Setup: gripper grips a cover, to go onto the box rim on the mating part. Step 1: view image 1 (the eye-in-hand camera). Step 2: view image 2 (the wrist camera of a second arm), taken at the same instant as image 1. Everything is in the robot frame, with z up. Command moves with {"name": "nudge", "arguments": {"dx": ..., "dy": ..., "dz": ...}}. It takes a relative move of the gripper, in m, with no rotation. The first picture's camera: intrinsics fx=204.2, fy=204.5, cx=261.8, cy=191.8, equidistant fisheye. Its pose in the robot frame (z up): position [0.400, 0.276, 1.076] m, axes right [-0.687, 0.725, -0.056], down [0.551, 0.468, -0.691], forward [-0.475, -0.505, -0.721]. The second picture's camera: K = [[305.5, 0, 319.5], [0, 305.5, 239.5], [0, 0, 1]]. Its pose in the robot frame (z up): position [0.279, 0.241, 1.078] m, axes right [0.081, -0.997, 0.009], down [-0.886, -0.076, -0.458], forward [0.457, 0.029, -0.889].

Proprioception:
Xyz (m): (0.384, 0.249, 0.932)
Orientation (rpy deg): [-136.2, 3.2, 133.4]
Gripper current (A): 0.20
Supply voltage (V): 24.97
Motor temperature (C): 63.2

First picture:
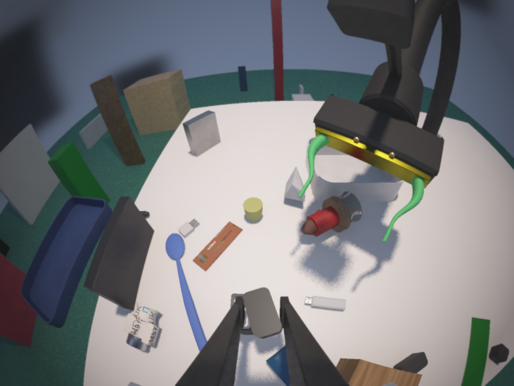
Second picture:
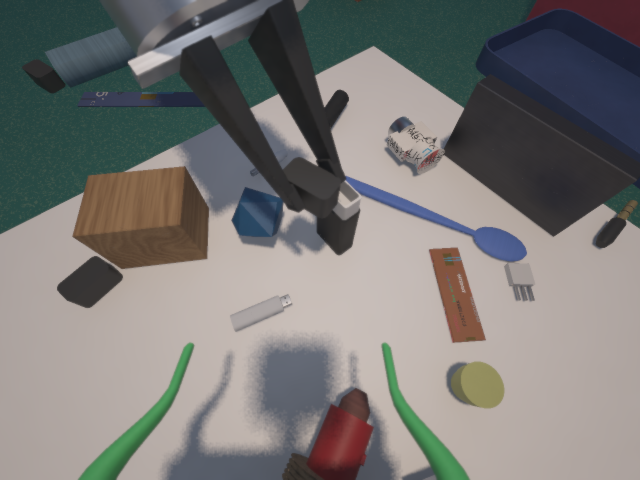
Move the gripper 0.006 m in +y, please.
{"name": "nudge", "arguments": {"dx": 0.000, "dy": 0.006, "dz": 0.000}}
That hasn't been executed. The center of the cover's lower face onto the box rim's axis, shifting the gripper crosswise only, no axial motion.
{"name": "nudge", "arguments": {"dx": 0.009, "dy": -0.018, "dz": 0.000}}
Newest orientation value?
[-136.2, 3.2, 133.4]
